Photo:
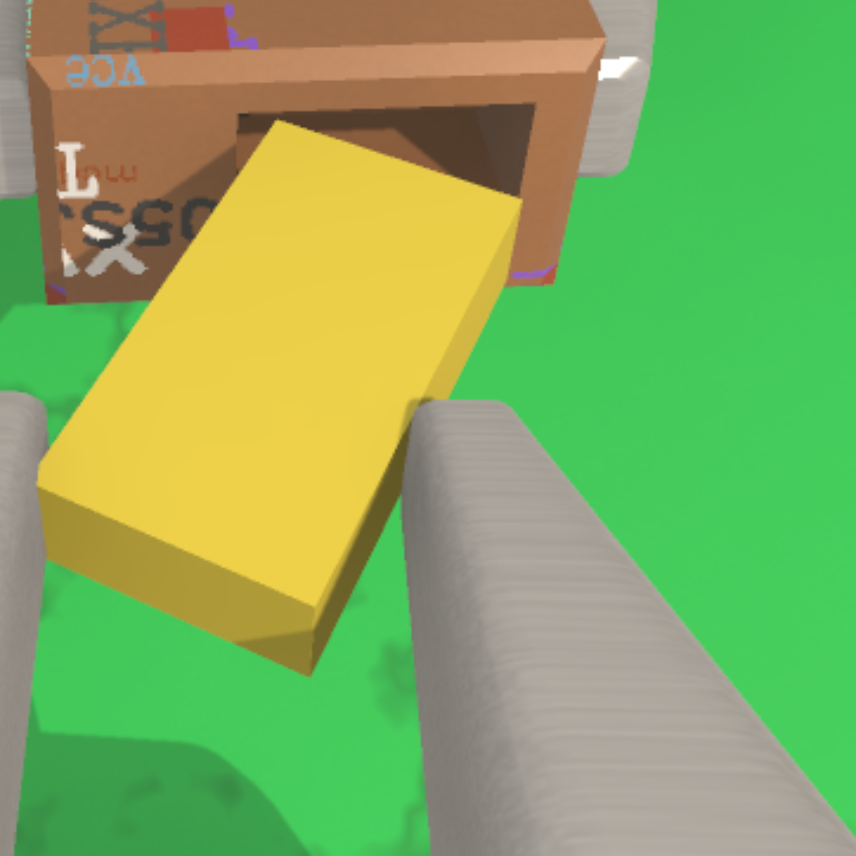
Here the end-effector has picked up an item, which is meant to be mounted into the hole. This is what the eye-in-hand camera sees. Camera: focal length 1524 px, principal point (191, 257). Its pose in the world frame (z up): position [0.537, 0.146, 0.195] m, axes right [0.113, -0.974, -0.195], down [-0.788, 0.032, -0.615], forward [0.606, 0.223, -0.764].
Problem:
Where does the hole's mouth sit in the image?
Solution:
(380, 172)

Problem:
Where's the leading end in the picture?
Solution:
(391, 199)

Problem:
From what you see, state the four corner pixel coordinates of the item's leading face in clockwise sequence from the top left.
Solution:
(276, 119), (522, 199), (506, 280), (274, 200)

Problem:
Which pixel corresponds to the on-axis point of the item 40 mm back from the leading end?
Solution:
(186, 549)

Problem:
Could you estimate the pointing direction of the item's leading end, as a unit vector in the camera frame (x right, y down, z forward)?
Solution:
[0.46, -0.67, 0.59]

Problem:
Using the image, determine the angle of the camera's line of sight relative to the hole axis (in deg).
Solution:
40 degrees

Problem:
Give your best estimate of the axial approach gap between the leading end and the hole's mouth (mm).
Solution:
6.5 mm

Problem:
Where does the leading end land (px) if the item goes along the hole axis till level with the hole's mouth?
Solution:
(380, 155)

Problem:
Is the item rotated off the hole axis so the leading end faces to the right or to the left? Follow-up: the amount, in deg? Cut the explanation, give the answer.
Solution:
right, 31 degrees

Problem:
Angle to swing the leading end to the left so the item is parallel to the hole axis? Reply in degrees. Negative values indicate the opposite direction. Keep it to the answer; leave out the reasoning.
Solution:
31

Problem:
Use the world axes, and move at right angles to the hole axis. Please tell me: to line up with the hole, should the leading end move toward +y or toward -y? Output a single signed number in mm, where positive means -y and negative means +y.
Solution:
-0.2

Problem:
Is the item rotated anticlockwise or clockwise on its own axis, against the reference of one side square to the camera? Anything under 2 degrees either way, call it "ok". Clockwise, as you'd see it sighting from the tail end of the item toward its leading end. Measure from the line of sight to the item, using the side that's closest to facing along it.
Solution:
anticlockwise

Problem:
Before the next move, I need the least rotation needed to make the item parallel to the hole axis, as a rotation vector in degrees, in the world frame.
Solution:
[5, 1, 31]

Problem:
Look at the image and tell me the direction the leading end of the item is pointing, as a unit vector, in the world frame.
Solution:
[0.93, -0.33, -0.13]

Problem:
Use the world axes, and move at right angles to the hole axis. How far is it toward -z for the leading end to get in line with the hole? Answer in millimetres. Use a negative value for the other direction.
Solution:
1.9

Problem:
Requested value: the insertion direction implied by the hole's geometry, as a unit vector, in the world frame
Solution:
[0.97, 0.20, -0.15]

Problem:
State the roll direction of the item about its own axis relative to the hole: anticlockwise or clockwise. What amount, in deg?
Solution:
0 degrees

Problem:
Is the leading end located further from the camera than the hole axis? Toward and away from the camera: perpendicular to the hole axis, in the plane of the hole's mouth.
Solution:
no

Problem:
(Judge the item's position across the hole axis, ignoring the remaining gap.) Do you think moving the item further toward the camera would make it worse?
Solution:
Yes

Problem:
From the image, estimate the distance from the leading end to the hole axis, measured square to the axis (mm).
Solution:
2.0 mm
